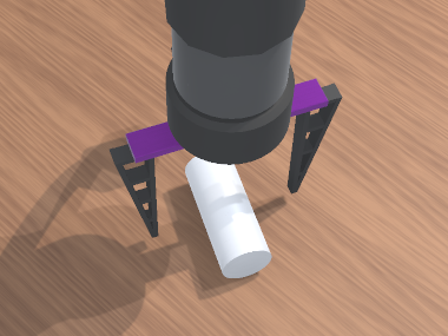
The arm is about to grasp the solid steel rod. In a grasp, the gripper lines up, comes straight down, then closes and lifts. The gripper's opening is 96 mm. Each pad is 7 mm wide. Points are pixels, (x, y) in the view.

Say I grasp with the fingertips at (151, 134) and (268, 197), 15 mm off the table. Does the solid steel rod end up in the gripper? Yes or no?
No
